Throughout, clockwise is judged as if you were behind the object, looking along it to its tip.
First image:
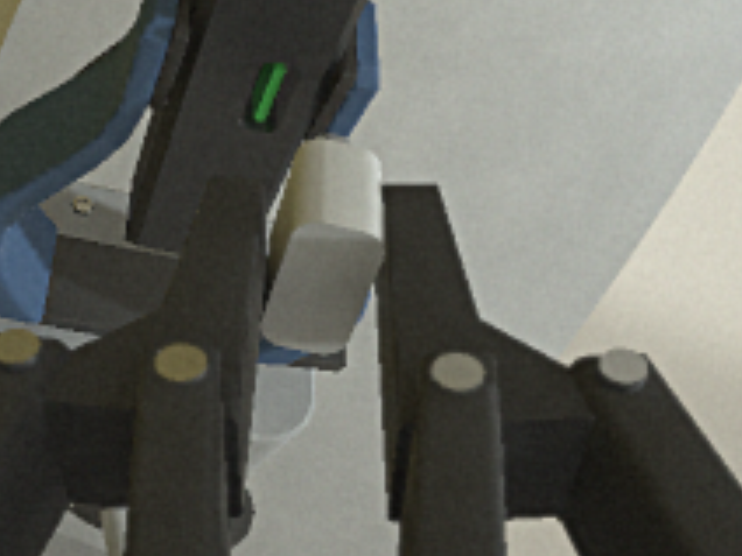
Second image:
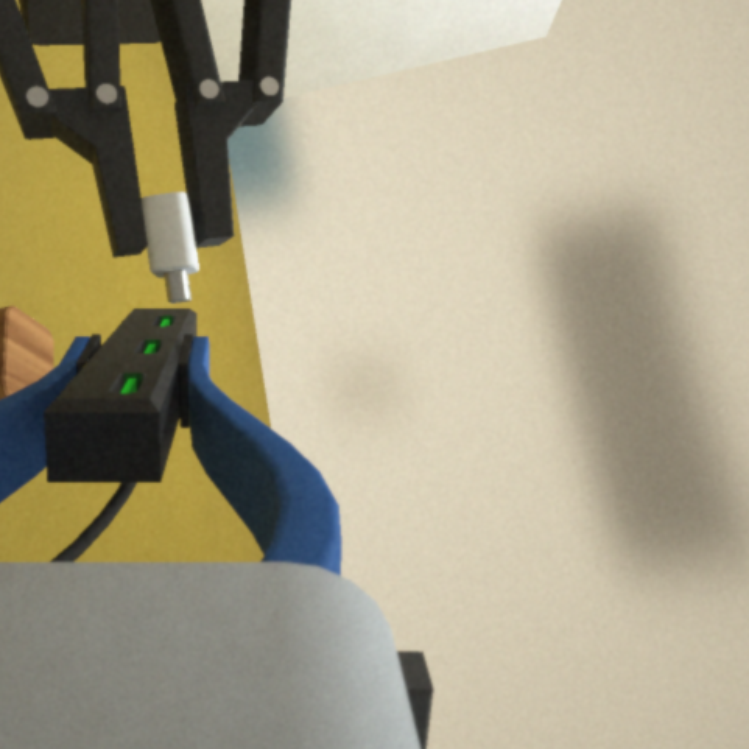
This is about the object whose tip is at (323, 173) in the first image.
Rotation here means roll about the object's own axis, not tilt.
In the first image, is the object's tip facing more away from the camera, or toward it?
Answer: Away

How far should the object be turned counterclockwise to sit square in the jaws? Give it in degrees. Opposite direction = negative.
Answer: 14

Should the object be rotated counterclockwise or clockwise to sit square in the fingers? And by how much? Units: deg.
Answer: Counterclockwise, 14°
